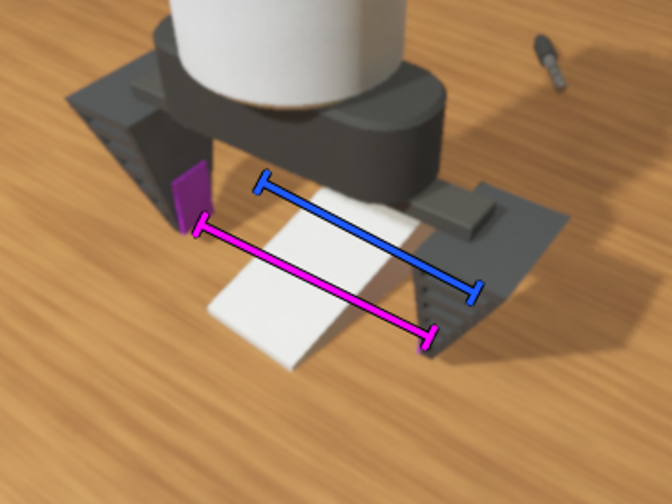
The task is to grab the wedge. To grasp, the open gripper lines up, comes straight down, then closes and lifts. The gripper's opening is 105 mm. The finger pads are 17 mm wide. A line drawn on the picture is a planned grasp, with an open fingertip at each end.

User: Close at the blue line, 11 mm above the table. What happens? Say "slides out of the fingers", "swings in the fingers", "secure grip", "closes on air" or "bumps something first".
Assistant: secure grip
